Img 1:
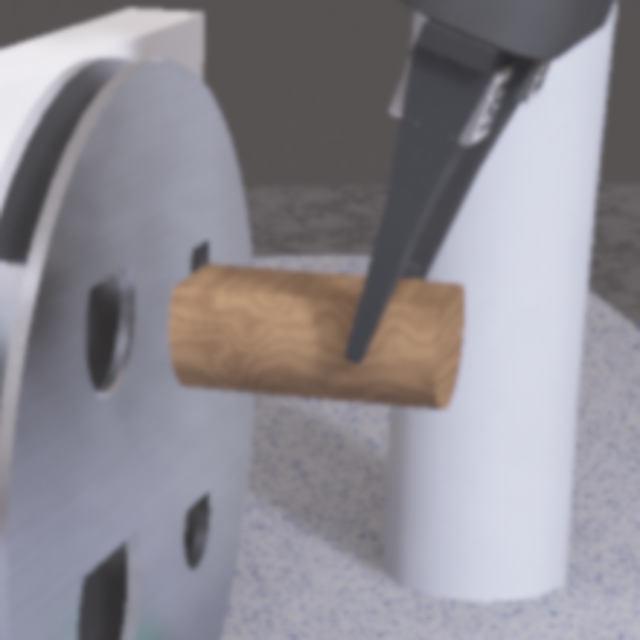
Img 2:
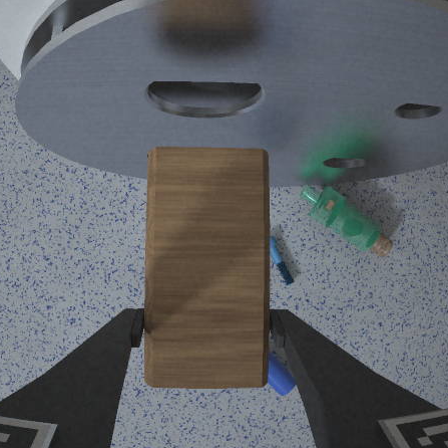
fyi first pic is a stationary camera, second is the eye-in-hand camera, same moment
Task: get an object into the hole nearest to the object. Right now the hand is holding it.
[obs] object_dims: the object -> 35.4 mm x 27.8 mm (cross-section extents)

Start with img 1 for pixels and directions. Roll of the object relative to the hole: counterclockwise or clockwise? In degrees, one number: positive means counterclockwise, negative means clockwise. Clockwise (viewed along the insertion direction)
0
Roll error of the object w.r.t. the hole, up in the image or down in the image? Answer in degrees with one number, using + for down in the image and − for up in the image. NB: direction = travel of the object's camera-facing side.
0
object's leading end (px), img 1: (191, 315)
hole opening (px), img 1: (110, 320)
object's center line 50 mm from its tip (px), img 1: (390, 332)
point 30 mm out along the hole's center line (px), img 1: (228, 330)
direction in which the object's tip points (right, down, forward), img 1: [-0.97, -0.10, 0.23]
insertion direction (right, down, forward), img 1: [-0.97, -0.10, 0.23]
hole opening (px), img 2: (204, 97)
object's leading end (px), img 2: (208, 157)
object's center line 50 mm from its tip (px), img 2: (206, 330)
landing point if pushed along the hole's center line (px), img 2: (208, 93)
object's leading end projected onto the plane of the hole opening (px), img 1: (112, 308)
